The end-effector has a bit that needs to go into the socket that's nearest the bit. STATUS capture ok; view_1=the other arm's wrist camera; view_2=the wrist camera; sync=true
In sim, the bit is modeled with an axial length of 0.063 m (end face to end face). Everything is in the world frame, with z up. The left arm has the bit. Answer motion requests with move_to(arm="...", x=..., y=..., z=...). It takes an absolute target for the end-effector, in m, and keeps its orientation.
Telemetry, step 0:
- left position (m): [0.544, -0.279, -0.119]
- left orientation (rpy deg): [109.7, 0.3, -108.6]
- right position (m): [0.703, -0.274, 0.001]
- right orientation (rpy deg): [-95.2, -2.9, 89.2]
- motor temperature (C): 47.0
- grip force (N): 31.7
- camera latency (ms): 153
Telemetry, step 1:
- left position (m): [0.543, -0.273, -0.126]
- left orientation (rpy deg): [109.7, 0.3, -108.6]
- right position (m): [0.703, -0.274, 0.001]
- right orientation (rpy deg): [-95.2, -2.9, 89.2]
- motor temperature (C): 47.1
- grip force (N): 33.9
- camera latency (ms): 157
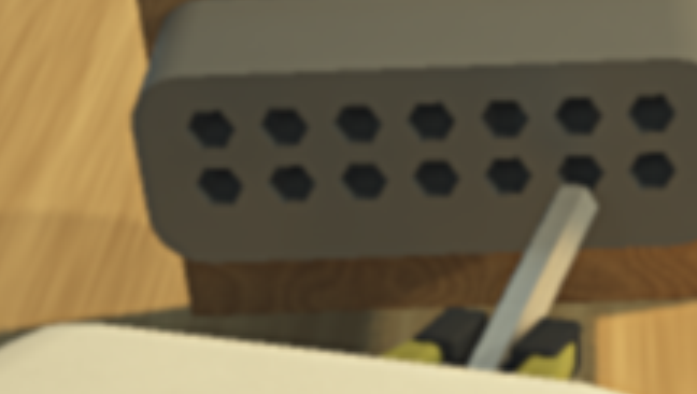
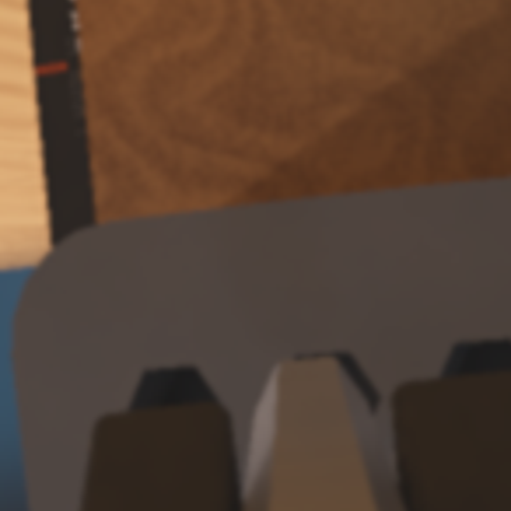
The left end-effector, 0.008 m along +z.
move_to(arm="left", x=0.543, y=-0.273, z=-0.118)
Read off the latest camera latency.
157 ms
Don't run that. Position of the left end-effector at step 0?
[0.544, -0.279, -0.119]
